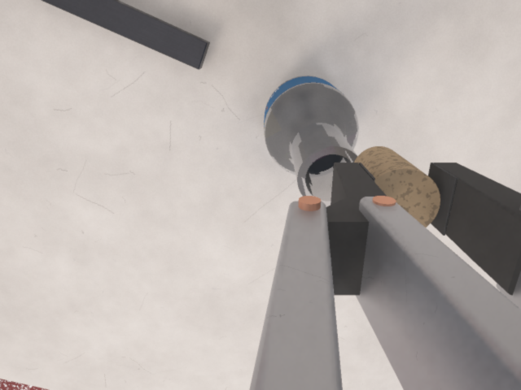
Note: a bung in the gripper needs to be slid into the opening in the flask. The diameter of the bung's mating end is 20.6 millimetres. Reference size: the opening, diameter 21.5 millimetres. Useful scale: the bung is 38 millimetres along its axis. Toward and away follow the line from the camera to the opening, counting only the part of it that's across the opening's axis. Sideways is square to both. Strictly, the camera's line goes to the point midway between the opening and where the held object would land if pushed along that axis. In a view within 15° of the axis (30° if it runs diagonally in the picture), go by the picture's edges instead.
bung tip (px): (376, 169)
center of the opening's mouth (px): (330, 178)
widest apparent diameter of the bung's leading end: 50 px
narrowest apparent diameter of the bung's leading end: 45 px
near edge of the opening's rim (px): (318, 158)
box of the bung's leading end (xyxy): [352, 146, 401, 192]
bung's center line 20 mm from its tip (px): (387, 185)
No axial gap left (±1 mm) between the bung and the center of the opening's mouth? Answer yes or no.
no
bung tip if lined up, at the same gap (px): (333, 183)
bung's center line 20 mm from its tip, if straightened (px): (393, 190)
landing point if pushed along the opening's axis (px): (373, 165)
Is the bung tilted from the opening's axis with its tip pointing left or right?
right
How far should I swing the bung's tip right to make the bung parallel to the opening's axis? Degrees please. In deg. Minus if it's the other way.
-2
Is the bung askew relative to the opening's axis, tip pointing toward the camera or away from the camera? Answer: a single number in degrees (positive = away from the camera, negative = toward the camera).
8
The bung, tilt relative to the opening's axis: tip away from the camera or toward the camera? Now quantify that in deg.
8 deg away
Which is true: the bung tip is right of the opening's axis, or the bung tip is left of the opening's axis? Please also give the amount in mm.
17.5 mm right
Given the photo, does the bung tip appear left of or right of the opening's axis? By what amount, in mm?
17.5 mm right
